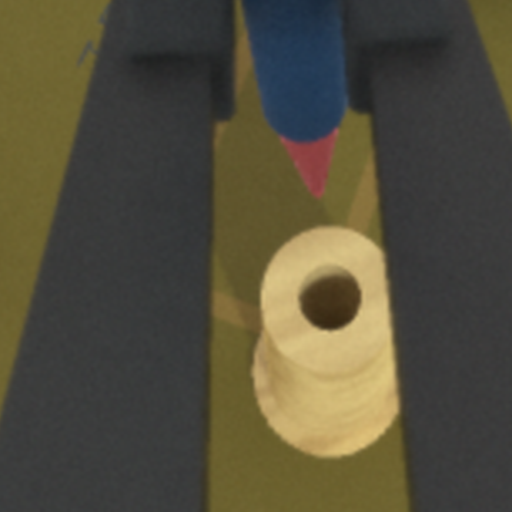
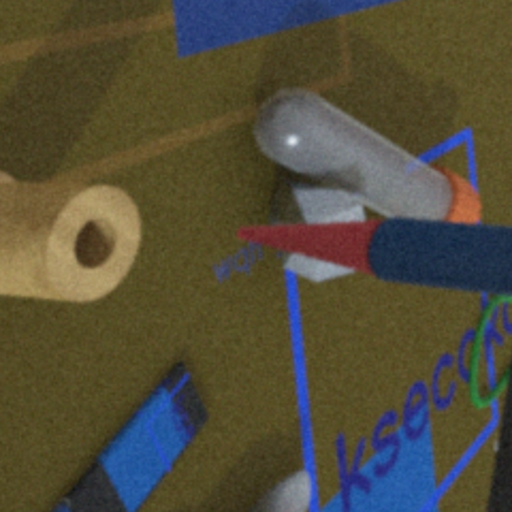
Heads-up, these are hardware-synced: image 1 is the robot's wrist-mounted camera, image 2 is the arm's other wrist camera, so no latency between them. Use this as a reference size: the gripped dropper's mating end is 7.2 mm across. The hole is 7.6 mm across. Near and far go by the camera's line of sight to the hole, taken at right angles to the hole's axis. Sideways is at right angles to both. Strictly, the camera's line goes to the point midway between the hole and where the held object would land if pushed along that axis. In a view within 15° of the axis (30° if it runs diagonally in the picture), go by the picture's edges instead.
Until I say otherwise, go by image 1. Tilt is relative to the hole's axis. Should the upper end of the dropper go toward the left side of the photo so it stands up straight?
No
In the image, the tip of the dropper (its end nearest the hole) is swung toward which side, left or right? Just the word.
right
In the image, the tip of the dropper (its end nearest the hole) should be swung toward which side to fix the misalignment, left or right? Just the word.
left
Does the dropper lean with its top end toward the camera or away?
toward
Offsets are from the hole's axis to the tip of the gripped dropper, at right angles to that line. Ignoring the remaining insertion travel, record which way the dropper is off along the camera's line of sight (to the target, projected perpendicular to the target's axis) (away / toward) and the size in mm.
Away, 2.3 mm
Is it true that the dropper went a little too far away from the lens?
Yes
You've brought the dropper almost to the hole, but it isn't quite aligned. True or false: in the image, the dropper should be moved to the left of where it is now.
False
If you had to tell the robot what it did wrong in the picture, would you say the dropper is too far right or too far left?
I'd say it's too far left.
